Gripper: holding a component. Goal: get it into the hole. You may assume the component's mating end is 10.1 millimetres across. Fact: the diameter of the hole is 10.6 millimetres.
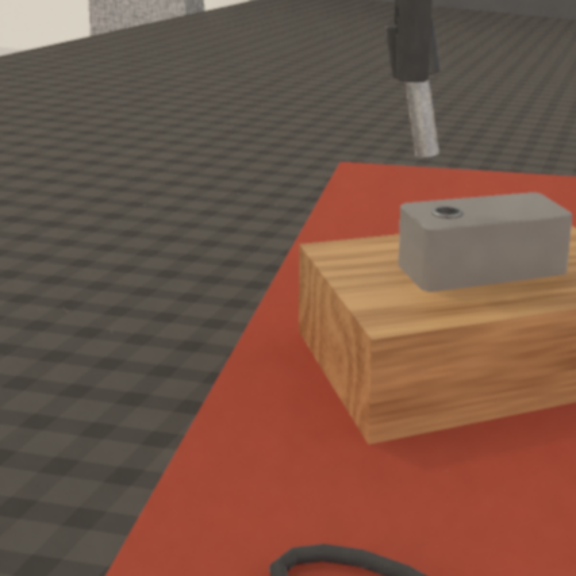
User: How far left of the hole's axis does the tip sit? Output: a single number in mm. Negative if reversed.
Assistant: +9.9
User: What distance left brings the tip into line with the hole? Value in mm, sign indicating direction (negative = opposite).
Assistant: -9.9
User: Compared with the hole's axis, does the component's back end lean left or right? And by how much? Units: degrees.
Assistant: left, 11°
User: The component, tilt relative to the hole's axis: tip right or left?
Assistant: right
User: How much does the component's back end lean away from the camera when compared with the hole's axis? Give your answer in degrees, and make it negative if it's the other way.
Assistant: +5
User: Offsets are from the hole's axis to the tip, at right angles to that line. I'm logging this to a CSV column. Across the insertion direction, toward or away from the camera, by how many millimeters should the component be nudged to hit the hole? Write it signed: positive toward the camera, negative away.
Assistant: -11.3
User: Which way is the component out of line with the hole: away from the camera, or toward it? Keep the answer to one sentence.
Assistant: It is out of line toward the camera.
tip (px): (427, 154)
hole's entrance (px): (447, 210)
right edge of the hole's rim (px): (459, 211)
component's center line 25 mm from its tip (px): (419, 96)
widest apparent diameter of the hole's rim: 24 px
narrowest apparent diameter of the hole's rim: 8 px
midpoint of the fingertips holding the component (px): (409, 71)
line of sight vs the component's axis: 80°
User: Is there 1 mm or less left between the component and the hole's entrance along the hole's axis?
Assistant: no
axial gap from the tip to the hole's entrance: 28.5 mm
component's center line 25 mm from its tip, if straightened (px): (430, 96)
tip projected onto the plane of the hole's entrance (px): (424, 218)
